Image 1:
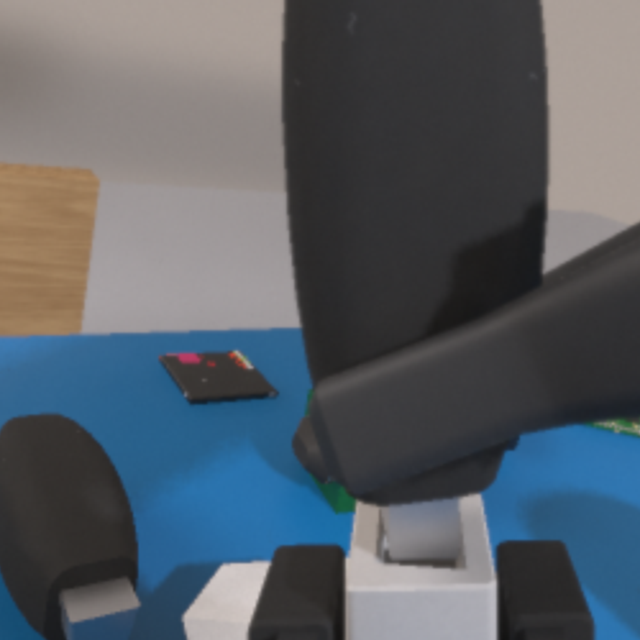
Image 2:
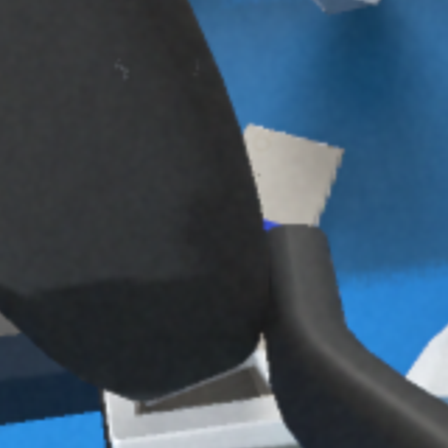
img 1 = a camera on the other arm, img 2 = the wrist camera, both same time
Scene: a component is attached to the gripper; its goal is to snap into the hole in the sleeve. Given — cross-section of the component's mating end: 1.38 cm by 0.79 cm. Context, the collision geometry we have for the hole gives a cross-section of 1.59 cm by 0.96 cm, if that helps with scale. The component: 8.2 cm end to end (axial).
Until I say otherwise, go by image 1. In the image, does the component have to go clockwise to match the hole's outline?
Yes.
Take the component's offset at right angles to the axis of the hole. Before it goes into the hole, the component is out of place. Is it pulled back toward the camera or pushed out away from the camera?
Pulled back
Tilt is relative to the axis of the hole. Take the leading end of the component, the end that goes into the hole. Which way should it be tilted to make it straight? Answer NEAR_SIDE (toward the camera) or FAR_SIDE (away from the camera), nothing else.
NEAR_SIDE
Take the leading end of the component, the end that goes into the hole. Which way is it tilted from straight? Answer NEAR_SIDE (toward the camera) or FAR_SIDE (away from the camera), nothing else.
FAR_SIDE
